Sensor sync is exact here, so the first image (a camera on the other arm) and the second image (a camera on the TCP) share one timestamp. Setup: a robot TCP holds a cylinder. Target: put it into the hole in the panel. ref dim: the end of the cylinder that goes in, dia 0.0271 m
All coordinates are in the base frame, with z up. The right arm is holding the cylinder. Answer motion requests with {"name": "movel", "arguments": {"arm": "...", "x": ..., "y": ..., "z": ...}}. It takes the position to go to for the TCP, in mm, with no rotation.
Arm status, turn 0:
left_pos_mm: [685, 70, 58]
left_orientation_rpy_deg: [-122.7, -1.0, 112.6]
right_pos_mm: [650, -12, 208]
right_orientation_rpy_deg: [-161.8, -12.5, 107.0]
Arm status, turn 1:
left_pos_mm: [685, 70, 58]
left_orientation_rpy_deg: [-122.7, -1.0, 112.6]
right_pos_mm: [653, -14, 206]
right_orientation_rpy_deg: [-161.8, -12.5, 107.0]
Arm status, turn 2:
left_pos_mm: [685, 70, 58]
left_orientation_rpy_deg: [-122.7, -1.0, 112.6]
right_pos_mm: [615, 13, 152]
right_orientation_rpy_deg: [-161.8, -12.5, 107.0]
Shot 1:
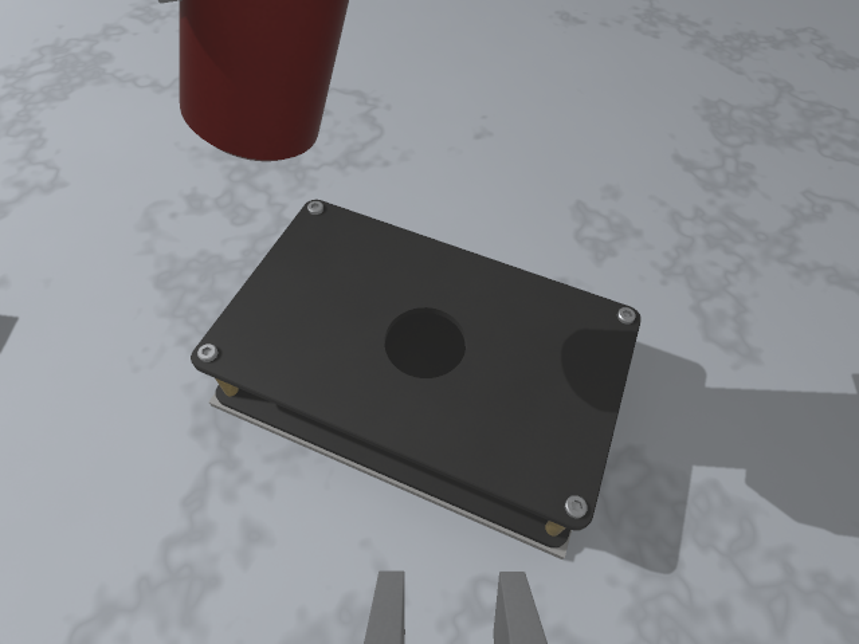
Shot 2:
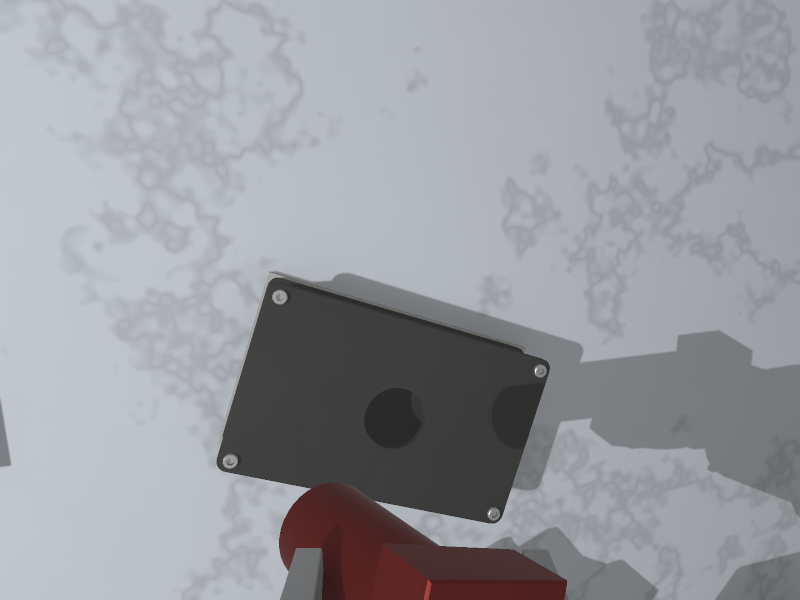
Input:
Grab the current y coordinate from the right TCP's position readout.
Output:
13 mm
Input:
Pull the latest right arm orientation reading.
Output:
[-161.8, -12.5, 107.0]
